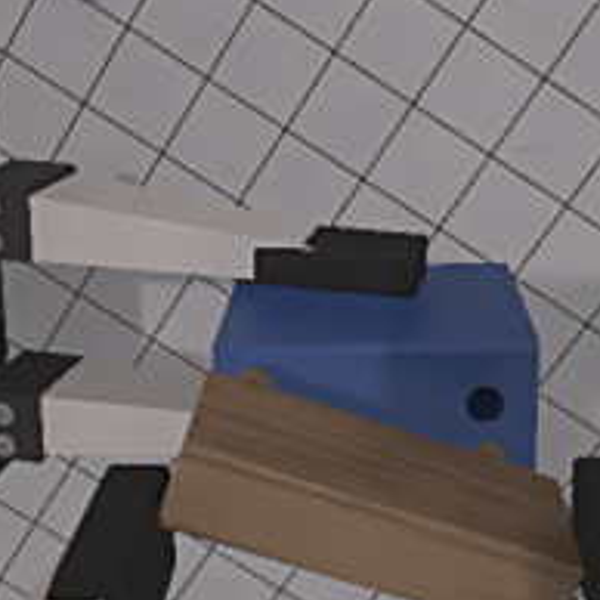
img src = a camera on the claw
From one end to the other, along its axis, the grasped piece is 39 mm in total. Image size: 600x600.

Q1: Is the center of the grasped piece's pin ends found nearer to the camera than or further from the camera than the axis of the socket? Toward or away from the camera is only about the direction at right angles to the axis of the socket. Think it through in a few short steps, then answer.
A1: Leading end at (371, 421), socket at (372, 406)
Gap along the axis ≈ 15.1 mm
Pushed straight in, it lands at (371, 384)
Its miss has a component of 22.2 px nearer to the camera
Scale that way ≈ 4.82 px/mm
Offset = 22.2 / 4.82 = 4.6 mm
So: nearer
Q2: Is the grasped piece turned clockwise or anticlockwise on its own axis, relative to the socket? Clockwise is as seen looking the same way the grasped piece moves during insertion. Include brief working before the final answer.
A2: Across its leading end, its midline runs from (237, 378) to (502, 462)
Matched to the socket, that would run from (230, 423) to (512, 418)
So it's rolled about 20° clockwise
So: clockwise
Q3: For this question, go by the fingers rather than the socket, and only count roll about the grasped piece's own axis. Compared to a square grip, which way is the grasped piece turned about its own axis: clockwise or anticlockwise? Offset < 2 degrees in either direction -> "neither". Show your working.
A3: Across its leading end, its midline runs from (237, 378) to (502, 462)
Square in the fingers, that would run from (230, 423) to (512, 418)
So it's rolled about 20° clockwise
So: clockwise
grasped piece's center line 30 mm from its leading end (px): (373, 514)
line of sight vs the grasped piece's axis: 27 degrees
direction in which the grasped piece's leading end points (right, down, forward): [-0.02, -0.27, 0.96]
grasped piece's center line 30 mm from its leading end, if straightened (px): (373, 514)
